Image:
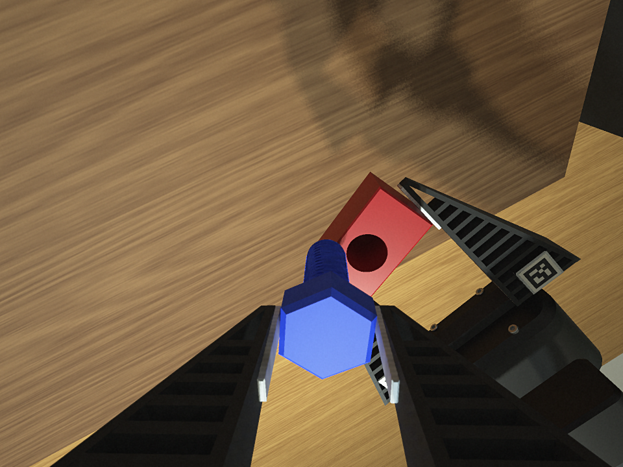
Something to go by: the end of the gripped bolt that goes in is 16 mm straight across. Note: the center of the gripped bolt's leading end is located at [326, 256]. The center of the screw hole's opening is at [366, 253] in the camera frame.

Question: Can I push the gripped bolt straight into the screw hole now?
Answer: Not yet. Shift the gripped bolt 0.0167 m to the right and 0.0038 m away from the viewer. Then guide it straight in.
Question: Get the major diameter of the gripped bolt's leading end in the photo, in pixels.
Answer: 36
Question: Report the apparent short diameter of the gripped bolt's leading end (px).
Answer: 33
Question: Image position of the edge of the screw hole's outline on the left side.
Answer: [346, 256]
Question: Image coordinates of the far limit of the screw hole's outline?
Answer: [369, 272]
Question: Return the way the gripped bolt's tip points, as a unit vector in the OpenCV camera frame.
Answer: [0.04, -0.33, 0.94]
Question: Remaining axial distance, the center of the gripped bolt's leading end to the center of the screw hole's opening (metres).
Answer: 0.0068 m
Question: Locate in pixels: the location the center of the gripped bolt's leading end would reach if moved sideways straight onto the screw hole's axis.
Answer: [368, 259]
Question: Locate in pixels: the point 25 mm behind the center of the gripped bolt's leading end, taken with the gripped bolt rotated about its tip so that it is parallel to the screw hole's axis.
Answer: [326, 285]
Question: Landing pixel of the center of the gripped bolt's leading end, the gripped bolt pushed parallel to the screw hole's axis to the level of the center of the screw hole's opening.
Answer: [326, 250]
